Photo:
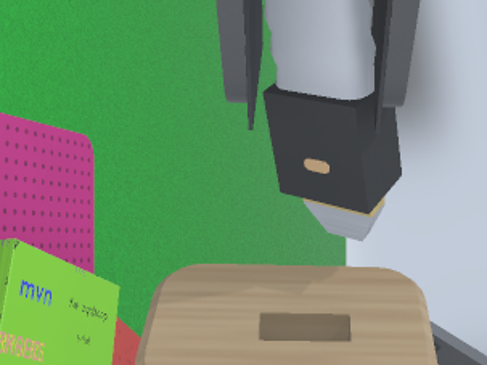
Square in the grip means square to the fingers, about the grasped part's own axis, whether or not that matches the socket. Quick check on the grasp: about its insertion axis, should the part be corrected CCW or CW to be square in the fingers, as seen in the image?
CCW
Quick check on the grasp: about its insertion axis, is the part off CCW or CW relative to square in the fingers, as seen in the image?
CW
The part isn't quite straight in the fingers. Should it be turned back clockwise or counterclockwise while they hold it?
It should be turned back counterclockwise, 31 degrees.
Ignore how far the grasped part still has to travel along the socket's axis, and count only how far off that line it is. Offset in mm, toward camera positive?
-14.7 mm
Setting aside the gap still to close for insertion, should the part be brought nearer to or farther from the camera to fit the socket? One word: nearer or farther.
nearer
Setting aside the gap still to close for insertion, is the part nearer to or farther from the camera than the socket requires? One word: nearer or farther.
farther
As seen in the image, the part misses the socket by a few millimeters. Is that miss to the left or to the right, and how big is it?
To the right, 6.6 mm
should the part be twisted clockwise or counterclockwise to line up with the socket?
counterclockwise
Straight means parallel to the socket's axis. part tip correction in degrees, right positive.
-10
